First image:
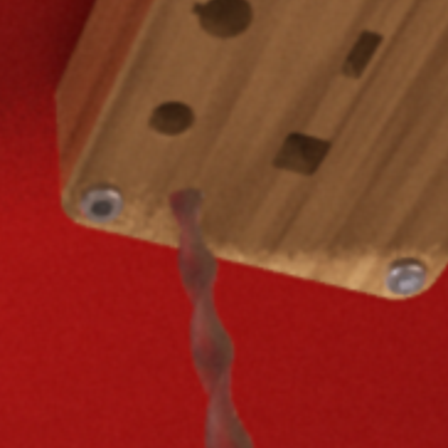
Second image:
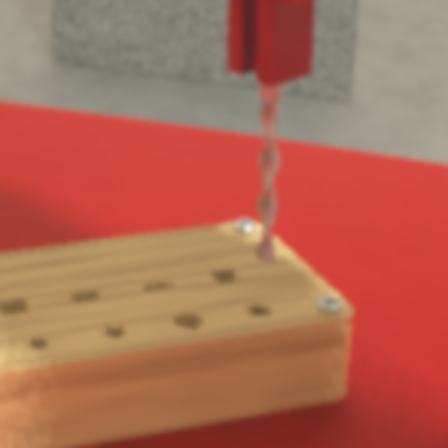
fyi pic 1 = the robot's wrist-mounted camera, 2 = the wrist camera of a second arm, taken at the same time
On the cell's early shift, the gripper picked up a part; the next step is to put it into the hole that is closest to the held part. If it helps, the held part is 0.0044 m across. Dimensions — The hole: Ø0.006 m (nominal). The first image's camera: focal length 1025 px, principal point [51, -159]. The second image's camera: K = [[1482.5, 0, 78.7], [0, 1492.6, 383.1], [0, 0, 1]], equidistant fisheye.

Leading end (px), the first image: [185, 195]
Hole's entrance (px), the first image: [172, 120]
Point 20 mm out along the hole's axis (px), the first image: [195, 239]
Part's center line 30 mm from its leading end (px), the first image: [224, 417]
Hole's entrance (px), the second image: [259, 310]
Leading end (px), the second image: [265, 259]
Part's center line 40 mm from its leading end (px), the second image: [271, 94]
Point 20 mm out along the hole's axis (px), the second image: [264, 229]
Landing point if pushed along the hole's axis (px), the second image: [262, 309]
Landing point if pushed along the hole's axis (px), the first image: [172, 125]
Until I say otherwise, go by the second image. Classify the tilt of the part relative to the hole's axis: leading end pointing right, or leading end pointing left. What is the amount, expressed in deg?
Right, 1 degree
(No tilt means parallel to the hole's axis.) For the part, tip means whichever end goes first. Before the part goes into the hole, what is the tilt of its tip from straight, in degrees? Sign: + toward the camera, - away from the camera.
-3°
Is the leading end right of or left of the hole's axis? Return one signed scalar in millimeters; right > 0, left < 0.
+1
